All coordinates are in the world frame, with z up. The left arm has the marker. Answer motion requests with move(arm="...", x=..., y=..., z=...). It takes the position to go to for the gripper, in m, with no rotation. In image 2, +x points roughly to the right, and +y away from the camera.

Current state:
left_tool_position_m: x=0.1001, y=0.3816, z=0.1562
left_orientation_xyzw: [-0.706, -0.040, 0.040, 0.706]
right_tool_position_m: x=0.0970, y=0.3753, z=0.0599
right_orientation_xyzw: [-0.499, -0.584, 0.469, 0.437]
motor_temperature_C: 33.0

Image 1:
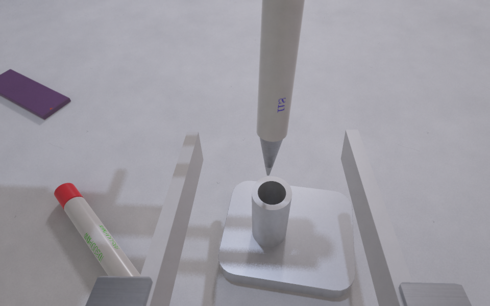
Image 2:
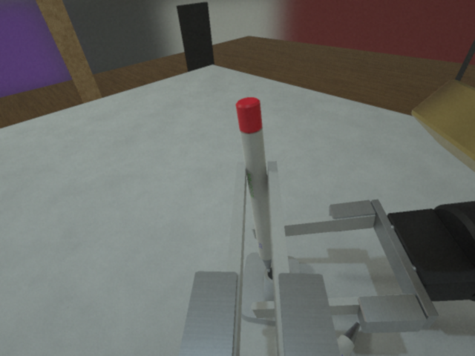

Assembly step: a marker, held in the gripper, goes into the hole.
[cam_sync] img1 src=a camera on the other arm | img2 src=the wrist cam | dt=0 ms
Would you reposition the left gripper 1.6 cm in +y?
move(arm="left", x=0.1001, y=0.3976, z=0.1562)
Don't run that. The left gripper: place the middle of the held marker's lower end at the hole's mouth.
move(arm="left", x=0.1051, y=0.3841, z=0.1501)
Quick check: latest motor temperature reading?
33.0 C
